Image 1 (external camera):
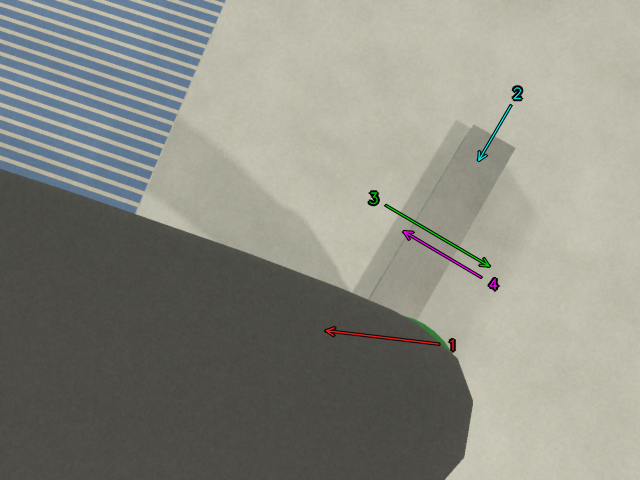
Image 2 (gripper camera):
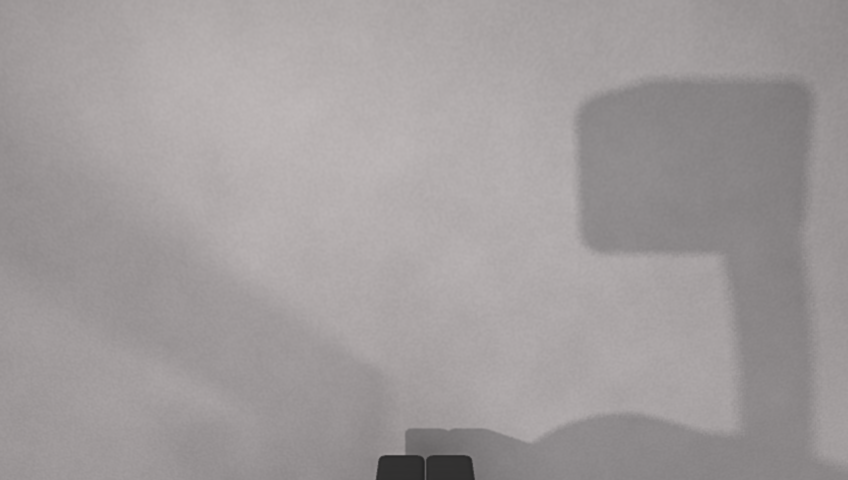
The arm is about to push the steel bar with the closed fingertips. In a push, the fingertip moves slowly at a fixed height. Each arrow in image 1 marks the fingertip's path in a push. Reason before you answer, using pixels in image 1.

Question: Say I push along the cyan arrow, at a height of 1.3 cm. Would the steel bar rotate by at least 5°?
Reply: Center of mass: (432, 240)
Path: (510, 105) to (478, 160)
The line of the push goes through the center of mass.
That leaves almost no lever to turn it.
Answer: No.
